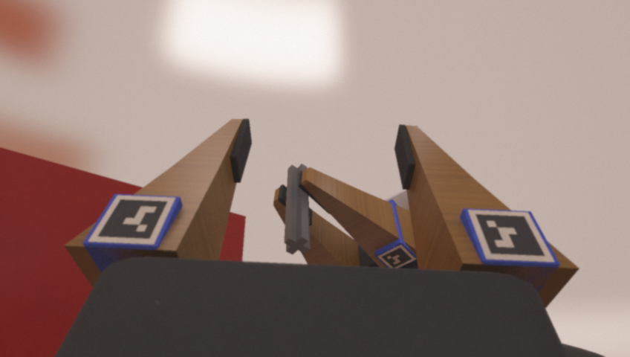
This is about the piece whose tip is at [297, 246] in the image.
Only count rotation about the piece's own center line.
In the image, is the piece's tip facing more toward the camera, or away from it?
Toward
